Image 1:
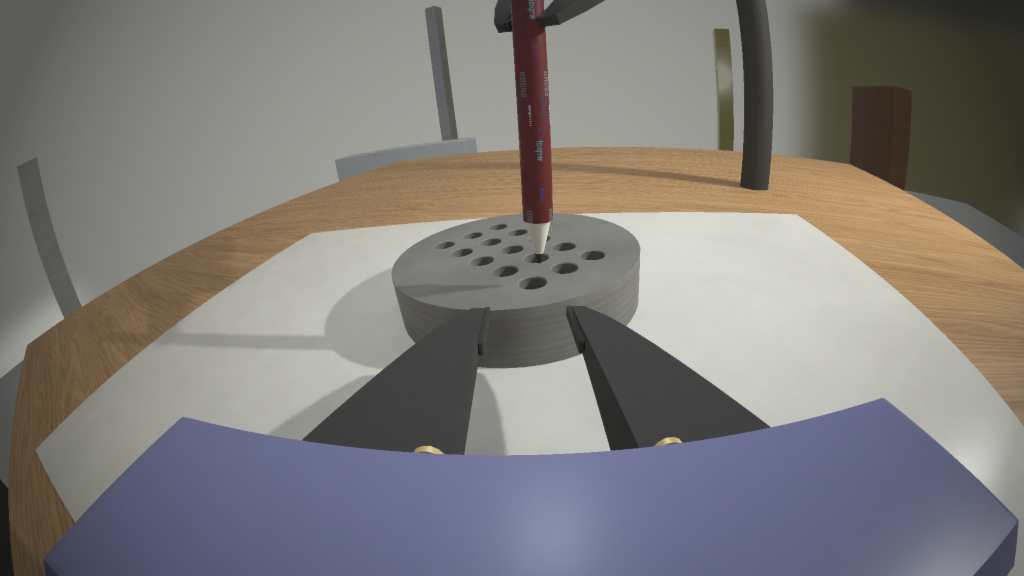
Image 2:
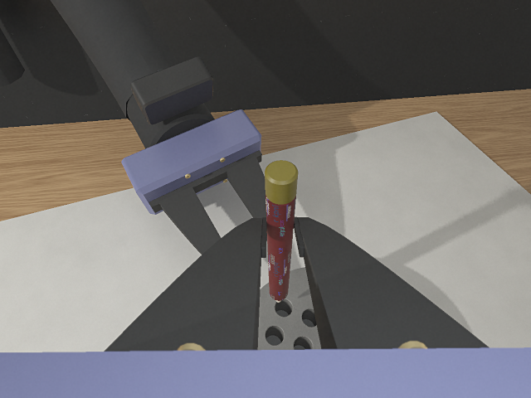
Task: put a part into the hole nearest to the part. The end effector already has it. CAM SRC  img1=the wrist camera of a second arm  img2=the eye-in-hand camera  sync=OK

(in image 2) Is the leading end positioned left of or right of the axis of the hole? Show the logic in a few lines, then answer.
Leading end at [278, 302], hole at [283, 307]
Gap along the axis ≈ 10.6 mm
Pushed straight in, it lands at [277, 307]
Its miss has a component of 6.1 px left
Scale that way ≈ 1.32 px/mm
Offset = 6.1 / 1.32 = 4.6 mm
Answer: left

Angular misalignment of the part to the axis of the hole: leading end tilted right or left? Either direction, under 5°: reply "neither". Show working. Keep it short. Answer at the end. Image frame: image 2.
Leading end at [278, 302]
50 mm back along its center line: [279, 273]
If it were straight, that would be at [283, 273]
The difference has a component of 4.4 px left
At about 1.64 px/mm, that's 4.4 / 1.64 = 2.7 mm
Its rear end leans asin(2.7 / 50) = 3° that way, so its leading end points right
Answer: neither

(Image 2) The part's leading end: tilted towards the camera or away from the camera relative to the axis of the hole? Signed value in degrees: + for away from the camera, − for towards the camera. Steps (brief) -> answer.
If it were straight, the part would be seen about 20° from end-on
It's seen about 20° from end-on
Its rear end leans 20 - 20 = 0°
Answer: 0
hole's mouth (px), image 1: [532, 282]
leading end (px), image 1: [539, 263]
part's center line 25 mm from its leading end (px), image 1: [537, 209]
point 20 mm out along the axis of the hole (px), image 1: [528, 242]
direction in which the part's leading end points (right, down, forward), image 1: [0.06, 0.89, 0.46]
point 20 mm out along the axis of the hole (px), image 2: [285, 297]
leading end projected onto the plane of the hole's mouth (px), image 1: [541, 283]

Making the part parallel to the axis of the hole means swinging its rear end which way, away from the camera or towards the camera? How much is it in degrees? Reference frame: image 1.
1° away
